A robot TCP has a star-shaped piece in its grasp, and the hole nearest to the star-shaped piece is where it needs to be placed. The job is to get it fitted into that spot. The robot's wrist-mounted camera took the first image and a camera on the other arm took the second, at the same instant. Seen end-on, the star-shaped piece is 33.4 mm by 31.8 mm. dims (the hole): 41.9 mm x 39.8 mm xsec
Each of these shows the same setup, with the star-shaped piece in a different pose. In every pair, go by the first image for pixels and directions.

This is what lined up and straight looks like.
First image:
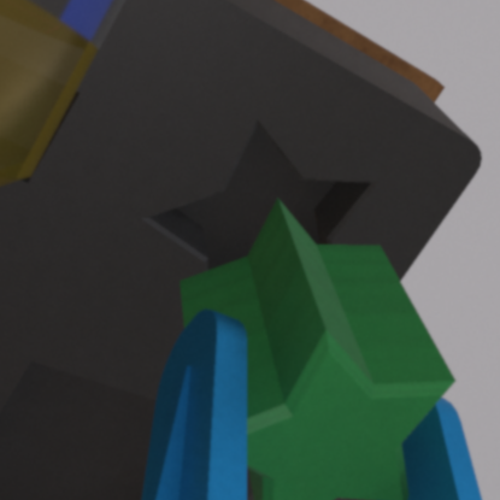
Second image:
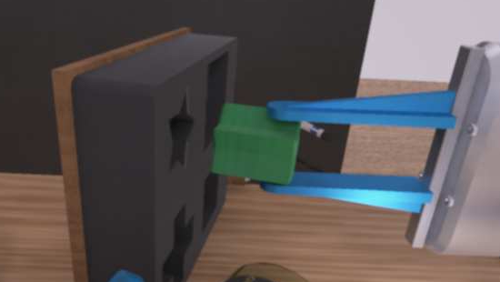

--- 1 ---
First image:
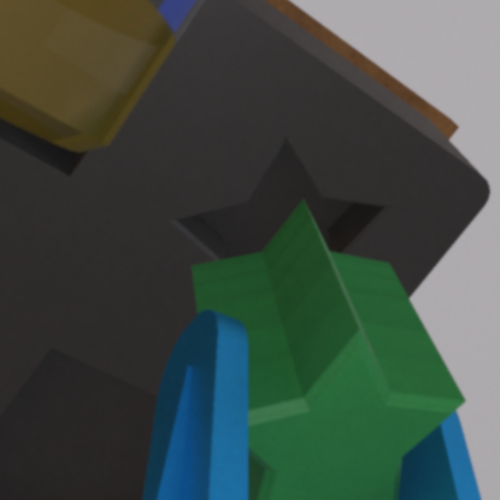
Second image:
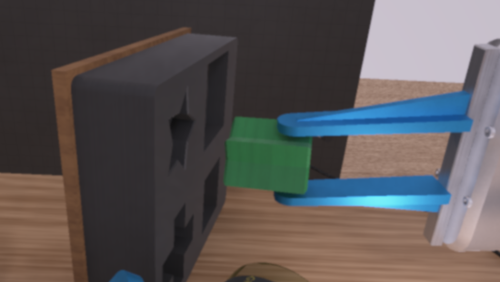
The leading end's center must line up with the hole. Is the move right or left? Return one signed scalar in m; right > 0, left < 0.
+0.0012
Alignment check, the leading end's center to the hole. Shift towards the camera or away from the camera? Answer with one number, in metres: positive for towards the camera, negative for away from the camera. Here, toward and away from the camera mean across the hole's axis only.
-0.0057
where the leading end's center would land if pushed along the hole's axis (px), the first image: (271, 222)
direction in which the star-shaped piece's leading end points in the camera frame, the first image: [-0.26, -0.36, 0.89]

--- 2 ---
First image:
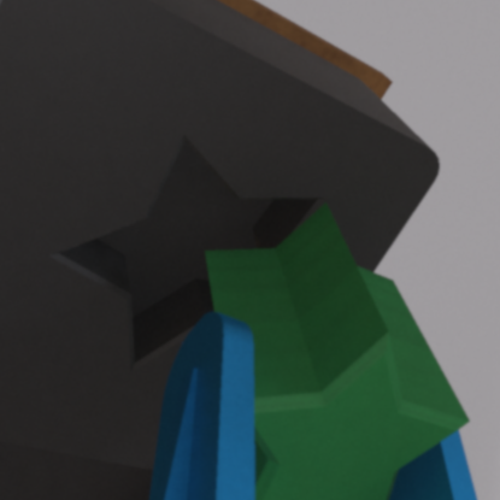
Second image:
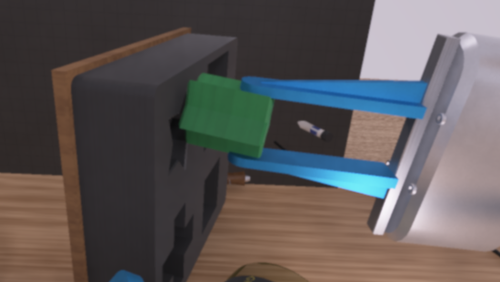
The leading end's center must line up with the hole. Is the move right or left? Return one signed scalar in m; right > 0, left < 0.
-0.0123
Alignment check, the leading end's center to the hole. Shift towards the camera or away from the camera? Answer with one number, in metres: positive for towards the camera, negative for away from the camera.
+0.0097
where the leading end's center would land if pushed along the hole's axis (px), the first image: (285, 275)
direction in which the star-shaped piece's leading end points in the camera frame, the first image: [-0.26, -0.36, 0.89]

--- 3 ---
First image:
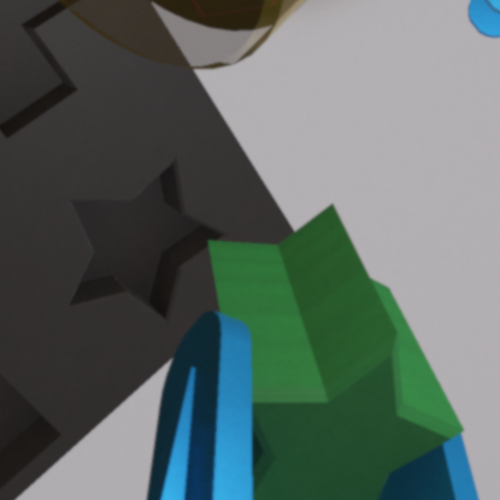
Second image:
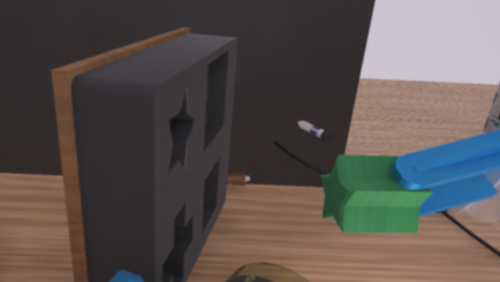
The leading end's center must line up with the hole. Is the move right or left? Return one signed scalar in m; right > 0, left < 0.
+0.0007
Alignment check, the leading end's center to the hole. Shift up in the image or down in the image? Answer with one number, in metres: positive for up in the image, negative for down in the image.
-0.0164
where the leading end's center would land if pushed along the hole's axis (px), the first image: (137, 183)
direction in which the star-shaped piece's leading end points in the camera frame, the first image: [-0.26, -0.36, 0.89]

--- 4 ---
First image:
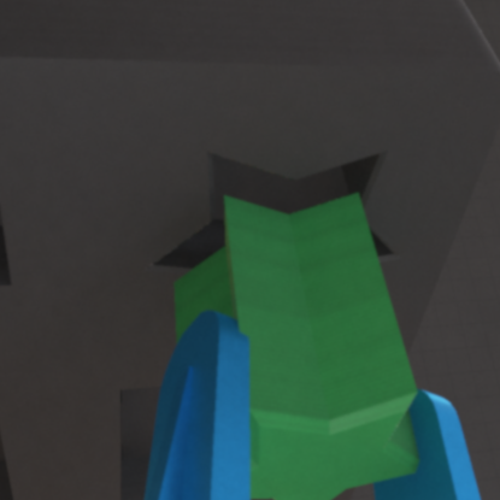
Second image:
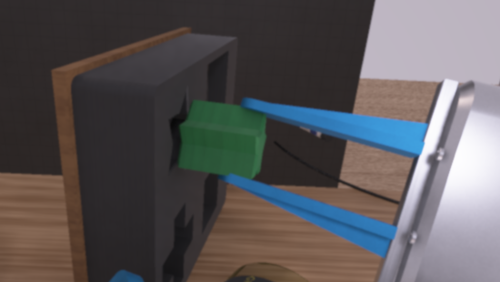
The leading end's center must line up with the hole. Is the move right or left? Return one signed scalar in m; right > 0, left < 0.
+0.0011
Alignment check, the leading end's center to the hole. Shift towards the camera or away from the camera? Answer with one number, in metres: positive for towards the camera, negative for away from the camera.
+0.0011
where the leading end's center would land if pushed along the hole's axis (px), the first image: (278, 241)
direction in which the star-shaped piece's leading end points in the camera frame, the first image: [-0.21, -0.64, 0.74]

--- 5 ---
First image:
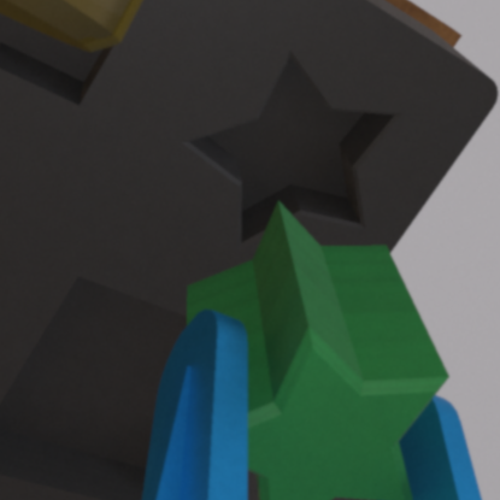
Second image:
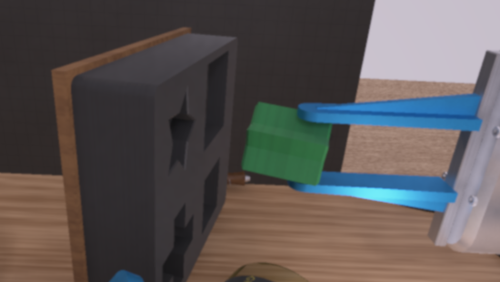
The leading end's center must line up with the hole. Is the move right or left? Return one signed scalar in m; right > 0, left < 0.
+0.0089
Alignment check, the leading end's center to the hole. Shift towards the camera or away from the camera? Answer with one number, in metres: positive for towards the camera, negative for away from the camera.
+0.0067
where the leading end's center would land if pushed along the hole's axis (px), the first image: (266, 202)
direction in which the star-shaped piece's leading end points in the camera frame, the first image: [-0.20, -0.33, 0.92]
